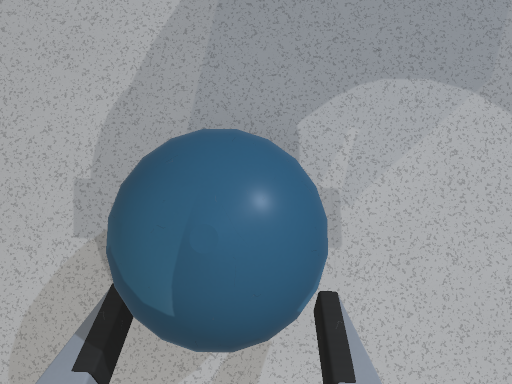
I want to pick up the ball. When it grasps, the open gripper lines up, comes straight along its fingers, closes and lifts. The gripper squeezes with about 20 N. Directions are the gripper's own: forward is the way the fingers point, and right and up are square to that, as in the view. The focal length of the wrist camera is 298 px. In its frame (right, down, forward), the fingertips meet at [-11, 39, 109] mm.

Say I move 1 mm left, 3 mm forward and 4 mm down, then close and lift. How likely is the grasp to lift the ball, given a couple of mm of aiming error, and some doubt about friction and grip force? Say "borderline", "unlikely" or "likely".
unlikely

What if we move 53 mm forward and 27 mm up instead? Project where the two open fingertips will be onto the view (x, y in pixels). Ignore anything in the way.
[162, 154] and [308, 159]

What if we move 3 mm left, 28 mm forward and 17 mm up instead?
[142, 208] and [304, 214]

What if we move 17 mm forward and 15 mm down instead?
[156, 277] and [305, 283]
